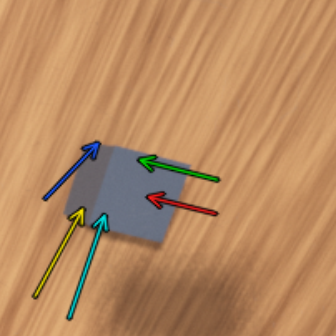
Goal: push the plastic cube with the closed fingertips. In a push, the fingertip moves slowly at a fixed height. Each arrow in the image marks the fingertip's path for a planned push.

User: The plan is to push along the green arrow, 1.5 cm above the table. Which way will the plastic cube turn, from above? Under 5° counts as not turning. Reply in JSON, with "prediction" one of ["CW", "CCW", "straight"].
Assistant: {"prediction": "CCW"}

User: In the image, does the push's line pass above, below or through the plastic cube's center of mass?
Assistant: Above it

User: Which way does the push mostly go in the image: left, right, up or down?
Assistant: left

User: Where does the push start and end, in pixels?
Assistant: From (217, 179) to (140, 160)
